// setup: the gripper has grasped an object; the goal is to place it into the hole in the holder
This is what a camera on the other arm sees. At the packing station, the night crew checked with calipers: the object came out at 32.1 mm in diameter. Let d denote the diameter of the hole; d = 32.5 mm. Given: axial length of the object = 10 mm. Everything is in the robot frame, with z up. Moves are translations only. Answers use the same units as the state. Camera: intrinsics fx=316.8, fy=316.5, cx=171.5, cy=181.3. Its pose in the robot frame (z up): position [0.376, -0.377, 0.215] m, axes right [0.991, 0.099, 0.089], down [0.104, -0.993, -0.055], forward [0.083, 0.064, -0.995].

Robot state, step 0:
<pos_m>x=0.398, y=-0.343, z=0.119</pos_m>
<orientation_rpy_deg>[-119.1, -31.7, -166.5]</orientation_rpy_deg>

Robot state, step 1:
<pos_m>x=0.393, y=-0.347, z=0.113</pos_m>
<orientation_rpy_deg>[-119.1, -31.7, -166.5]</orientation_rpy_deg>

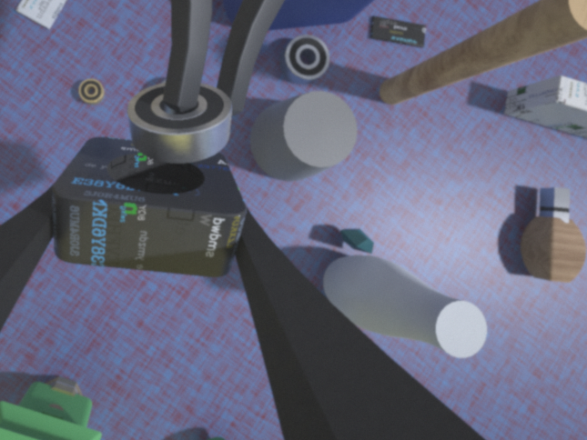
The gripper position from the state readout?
x=0.393, y=-0.347, z=0.113
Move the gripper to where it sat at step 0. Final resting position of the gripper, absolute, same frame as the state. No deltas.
x=0.398, y=-0.343, z=0.119
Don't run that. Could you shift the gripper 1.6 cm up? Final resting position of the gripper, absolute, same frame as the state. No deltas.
x=0.393, y=-0.347, z=0.129
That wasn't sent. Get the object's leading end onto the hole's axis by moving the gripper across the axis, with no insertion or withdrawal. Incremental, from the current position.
x=-0.006, y=-0.002, z=0.003
